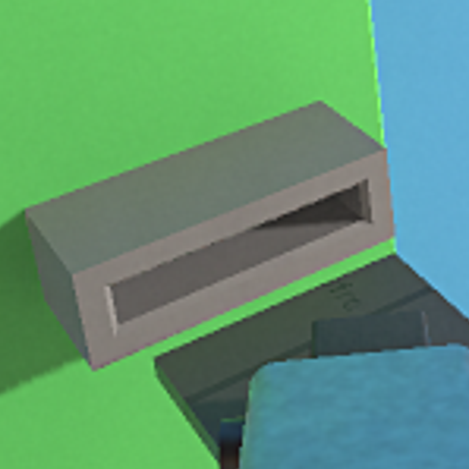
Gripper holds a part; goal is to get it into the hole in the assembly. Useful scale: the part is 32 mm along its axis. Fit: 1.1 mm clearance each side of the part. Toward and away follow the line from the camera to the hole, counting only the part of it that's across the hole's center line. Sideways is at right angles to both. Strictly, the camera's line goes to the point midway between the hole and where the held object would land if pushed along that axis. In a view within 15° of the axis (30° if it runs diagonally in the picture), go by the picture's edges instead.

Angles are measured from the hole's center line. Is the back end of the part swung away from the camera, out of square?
Yes
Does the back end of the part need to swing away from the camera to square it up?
No
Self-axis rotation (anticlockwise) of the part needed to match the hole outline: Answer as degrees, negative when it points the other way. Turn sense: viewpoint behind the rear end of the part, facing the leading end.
1
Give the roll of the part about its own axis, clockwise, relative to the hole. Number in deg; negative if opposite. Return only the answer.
1
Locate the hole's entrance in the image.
(247, 254)
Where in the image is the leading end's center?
(280, 310)
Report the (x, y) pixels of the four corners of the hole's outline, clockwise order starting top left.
(112, 290), (362, 186), (366, 222), (120, 329)
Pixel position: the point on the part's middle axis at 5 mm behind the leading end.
(307, 339)
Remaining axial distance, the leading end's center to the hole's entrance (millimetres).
10 mm
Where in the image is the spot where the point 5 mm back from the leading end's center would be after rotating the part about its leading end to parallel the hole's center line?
(306, 338)
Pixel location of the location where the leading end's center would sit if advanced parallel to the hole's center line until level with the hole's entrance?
(233, 260)
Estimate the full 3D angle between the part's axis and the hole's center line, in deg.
2
